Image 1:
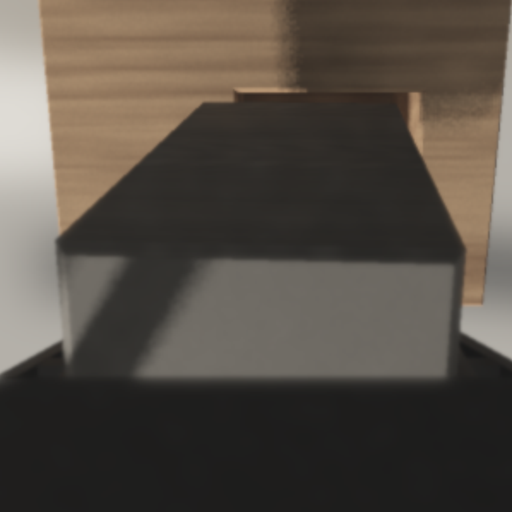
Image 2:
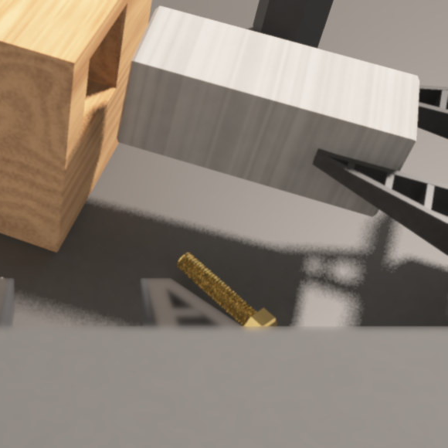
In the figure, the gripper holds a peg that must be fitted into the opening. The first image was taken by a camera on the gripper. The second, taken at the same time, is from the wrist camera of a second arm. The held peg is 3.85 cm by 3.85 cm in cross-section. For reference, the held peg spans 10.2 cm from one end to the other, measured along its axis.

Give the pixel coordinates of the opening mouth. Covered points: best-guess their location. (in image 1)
(327, 182)

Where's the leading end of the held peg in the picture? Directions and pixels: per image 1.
(298, 195)

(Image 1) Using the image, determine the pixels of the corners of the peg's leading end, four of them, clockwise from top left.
(210, 106), (389, 108), (381, 279), (214, 275)

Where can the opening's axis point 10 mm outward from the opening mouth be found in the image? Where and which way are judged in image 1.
(330, 194)

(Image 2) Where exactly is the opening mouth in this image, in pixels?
(103, 75)

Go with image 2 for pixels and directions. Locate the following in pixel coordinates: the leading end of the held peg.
(135, 73)

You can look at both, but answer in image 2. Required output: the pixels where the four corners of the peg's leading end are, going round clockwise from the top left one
(155, 9), (139, 84), (116, 137), (131, 61)

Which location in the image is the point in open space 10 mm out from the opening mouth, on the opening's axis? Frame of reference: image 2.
(128, 82)

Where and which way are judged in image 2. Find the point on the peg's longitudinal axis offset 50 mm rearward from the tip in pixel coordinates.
(262, 109)

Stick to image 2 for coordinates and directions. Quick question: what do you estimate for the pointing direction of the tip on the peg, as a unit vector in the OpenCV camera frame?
[-0.95, -0.29, 0.12]

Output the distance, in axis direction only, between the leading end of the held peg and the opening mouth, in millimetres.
10.7 mm

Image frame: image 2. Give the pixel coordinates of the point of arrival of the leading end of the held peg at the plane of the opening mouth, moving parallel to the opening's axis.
(109, 65)

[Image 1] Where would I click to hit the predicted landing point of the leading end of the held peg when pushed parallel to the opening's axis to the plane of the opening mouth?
(296, 182)

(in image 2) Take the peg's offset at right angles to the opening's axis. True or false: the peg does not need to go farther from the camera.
True

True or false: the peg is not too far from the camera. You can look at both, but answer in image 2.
False

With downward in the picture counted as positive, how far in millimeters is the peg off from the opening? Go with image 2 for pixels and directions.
-4.0 mm

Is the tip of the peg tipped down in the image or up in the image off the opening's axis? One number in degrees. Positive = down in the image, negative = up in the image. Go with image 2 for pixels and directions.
+0.7

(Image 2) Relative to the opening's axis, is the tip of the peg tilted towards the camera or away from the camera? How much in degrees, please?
Towards, 4.7°

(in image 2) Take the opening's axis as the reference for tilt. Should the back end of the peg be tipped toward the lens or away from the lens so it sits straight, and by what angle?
Toward the lens, 4.7°

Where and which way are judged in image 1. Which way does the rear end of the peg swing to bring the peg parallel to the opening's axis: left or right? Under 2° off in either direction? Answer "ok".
Right

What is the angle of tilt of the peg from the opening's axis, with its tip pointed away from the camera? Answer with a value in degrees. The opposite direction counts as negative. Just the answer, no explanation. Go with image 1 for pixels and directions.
+3.0

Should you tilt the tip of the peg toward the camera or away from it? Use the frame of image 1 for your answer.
toward
